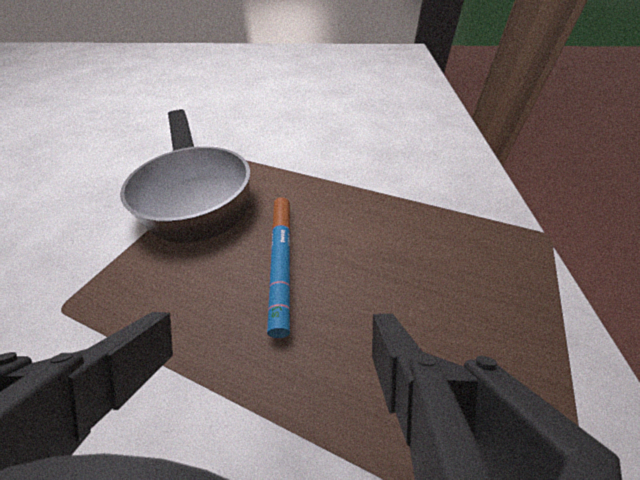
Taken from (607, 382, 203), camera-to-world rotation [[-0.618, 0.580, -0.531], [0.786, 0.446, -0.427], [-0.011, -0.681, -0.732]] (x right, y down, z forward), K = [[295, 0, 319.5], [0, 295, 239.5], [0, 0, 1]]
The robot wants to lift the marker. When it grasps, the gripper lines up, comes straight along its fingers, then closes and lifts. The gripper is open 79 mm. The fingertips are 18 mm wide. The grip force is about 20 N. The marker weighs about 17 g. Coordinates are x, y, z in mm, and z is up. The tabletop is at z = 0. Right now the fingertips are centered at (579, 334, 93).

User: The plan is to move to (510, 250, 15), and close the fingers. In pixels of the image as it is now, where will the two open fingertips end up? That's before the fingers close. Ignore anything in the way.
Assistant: (222, 255) and (316, 255)

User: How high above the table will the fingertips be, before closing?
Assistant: 15 mm

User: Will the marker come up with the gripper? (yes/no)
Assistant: yes

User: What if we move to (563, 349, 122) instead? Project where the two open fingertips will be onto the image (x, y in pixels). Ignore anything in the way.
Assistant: (206, 286) and (447, 287)

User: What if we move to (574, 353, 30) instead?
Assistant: (245, 400) and (394, 401)

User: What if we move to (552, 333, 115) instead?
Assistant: (210, 255) and (413, 256)

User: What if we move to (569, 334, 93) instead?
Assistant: (193, 315) and (384, 317)
